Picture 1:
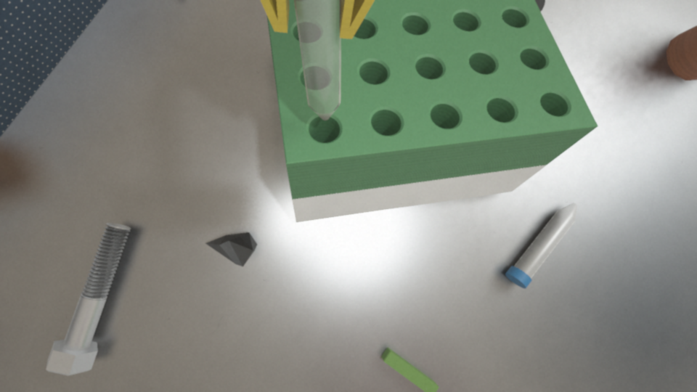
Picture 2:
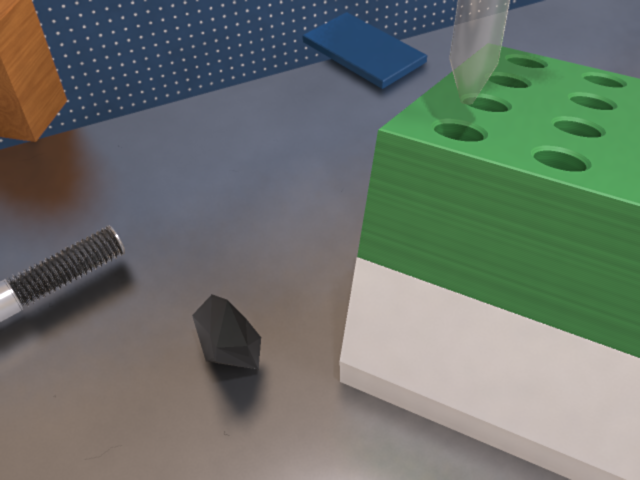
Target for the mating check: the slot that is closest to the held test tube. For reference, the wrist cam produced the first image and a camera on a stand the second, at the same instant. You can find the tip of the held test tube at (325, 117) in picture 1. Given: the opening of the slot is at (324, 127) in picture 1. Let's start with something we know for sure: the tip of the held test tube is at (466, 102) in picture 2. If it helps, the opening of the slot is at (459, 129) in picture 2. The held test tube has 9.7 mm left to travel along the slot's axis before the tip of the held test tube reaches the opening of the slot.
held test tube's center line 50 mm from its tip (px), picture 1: (320, 40)
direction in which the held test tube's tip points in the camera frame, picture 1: [-0.03, 0.38, 0.92]
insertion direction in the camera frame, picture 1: [-0.09, 0.38, 0.92]
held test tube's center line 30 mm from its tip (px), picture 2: (482, 9)
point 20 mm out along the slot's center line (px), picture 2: (472, 72)
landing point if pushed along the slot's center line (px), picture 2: (460, 129)
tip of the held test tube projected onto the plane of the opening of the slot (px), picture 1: (324, 127)
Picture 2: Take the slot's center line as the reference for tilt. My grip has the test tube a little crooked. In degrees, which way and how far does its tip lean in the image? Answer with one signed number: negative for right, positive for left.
-3°
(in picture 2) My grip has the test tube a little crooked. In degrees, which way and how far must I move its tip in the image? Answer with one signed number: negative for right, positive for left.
3°
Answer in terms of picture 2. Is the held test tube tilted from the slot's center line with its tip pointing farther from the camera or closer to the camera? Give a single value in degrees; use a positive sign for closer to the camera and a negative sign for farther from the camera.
+1
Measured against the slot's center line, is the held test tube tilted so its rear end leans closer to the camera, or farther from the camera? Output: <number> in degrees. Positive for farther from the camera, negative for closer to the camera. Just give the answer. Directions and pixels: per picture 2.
+1
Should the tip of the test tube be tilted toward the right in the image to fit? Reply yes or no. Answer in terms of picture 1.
no
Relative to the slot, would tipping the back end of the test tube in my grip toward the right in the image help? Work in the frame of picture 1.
Yes
